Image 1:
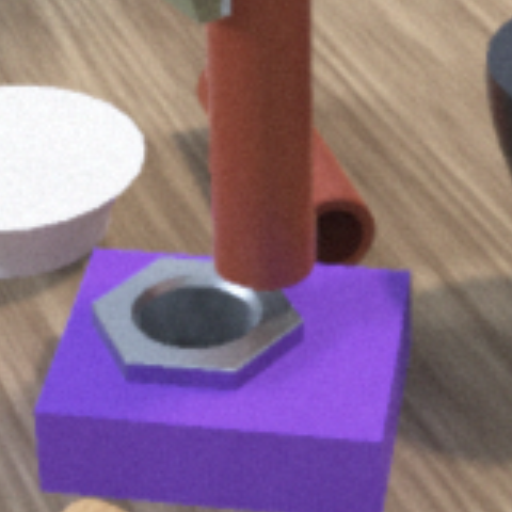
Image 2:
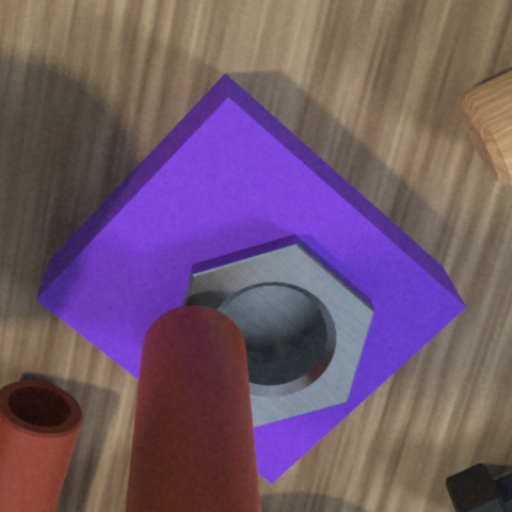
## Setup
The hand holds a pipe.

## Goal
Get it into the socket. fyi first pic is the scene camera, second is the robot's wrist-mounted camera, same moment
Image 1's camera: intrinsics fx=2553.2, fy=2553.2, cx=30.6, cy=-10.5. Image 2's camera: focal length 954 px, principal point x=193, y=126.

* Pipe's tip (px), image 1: x=264, y=262
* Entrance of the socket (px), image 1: x=196, y=311
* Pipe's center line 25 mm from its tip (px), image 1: x=261, y=160
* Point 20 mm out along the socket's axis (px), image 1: x=193, y=229
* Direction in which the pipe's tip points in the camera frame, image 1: [0.06, 0.89, 0.45]
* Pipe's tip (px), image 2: x=193, y=351
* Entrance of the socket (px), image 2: x=271, y=340
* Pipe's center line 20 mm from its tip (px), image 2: x=193, y=408
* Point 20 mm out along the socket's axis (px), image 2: x=279, y=393
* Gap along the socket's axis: 6.4 mm
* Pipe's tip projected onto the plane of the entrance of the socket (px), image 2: x=193, y=336
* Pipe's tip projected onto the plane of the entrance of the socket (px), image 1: x=264, y=288
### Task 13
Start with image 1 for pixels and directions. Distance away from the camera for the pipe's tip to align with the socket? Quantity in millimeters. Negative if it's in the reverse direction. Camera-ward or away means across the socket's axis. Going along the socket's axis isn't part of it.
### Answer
-7.9
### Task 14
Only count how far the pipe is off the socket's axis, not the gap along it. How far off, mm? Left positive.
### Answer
-14.5 mm
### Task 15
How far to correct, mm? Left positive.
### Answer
14.5 mm
